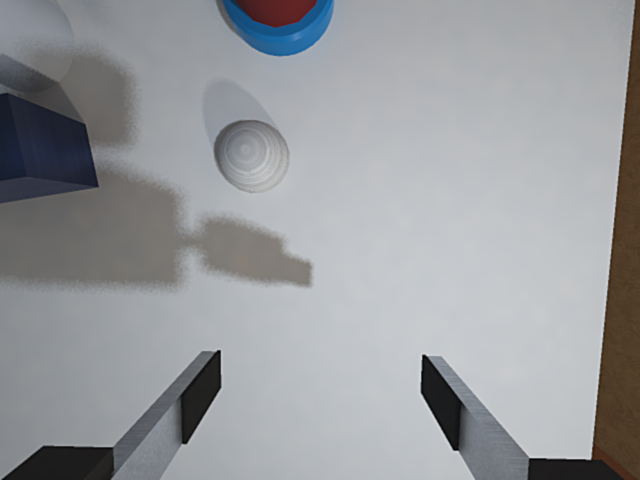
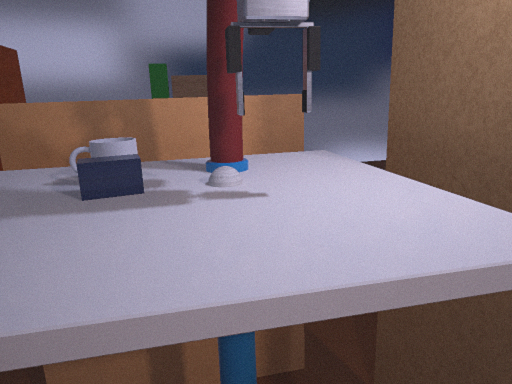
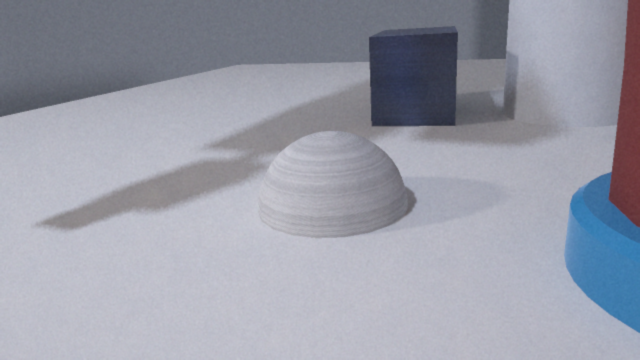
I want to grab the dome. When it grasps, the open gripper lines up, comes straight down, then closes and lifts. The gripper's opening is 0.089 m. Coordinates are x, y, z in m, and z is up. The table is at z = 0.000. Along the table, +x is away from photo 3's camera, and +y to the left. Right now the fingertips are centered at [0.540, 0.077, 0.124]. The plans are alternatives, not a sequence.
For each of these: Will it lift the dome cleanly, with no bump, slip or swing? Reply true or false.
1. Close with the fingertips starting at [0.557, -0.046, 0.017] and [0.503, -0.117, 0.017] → false
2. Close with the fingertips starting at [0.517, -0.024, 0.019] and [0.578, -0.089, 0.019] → false
